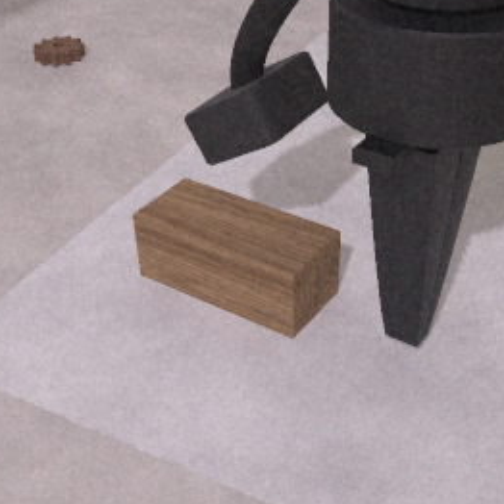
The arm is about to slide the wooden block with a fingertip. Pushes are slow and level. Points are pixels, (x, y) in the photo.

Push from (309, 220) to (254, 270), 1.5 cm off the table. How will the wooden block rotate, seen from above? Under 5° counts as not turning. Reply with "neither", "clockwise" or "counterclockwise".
clockwise
